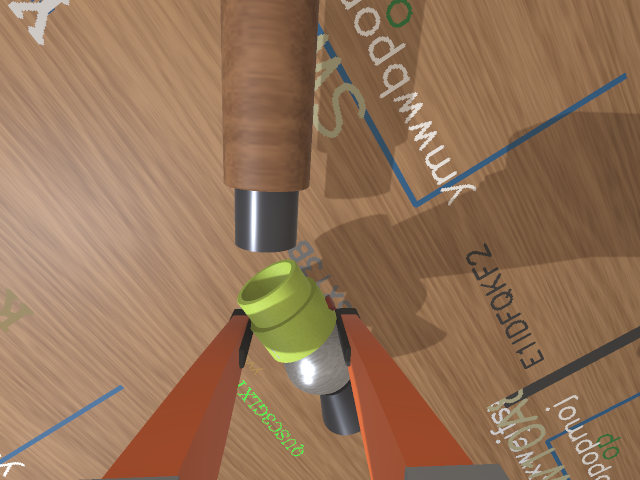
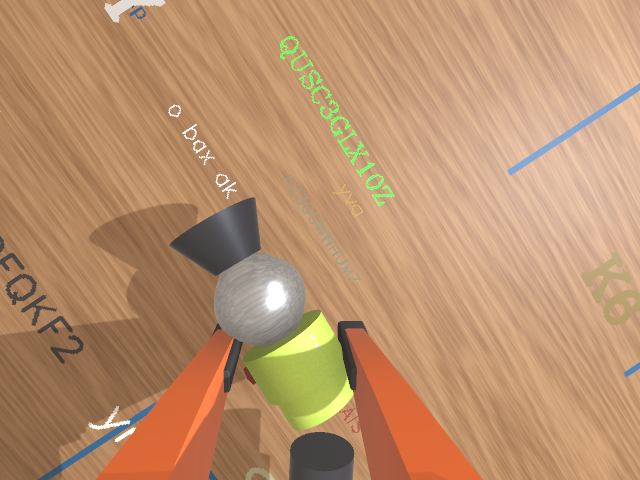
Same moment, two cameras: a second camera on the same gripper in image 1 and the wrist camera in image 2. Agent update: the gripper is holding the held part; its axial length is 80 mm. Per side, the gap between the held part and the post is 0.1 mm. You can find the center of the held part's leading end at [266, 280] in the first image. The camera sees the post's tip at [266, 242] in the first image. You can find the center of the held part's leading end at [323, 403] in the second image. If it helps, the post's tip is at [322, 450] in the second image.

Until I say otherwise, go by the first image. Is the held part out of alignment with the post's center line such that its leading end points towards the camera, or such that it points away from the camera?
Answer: Towards
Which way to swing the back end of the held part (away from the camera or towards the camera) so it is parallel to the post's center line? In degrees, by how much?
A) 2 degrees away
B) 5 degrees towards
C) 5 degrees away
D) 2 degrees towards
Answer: D
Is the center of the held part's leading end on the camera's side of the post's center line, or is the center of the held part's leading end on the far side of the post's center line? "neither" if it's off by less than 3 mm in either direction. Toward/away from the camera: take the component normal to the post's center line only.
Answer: neither
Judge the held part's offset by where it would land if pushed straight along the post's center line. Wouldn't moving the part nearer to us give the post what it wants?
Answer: Yes
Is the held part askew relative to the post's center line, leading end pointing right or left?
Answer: Left
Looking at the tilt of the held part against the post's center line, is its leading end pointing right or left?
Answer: Left
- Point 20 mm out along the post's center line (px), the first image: [265, 288]
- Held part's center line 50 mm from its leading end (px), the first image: [324, 360]
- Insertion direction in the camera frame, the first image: [0.06, -0.96, -0.29]
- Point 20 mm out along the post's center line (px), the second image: [324, 399]
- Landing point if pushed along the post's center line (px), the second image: [321, 446]
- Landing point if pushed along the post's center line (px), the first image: [267, 241]
